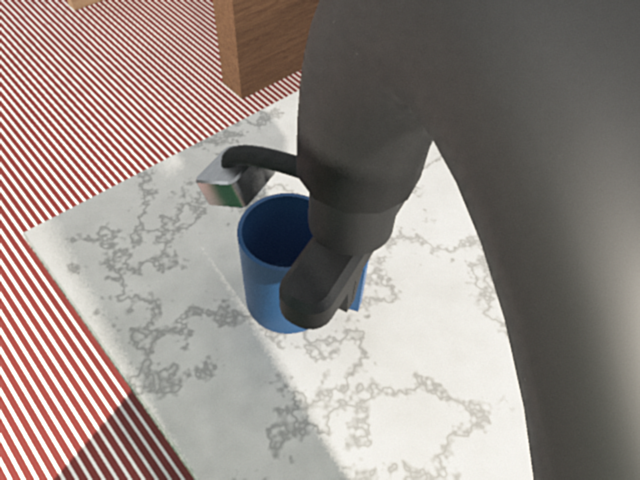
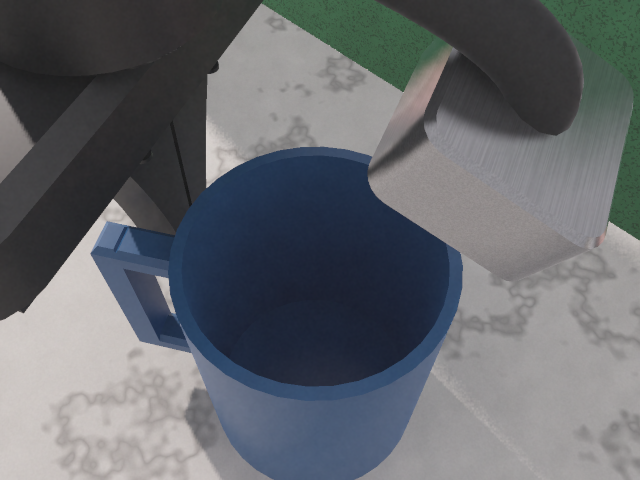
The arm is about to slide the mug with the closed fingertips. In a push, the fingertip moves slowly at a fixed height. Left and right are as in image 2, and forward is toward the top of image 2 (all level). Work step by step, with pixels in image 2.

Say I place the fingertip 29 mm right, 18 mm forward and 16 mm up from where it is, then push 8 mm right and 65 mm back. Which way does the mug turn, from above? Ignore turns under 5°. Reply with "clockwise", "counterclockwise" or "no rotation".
Center of mass: (297, 337)
Path: (261, 173) to (277, 346)
Looking along the push, its line passes 7 mm right of the center of mass.
Pushing on the right turns it counterclockwise.
Answer: counterclockwise
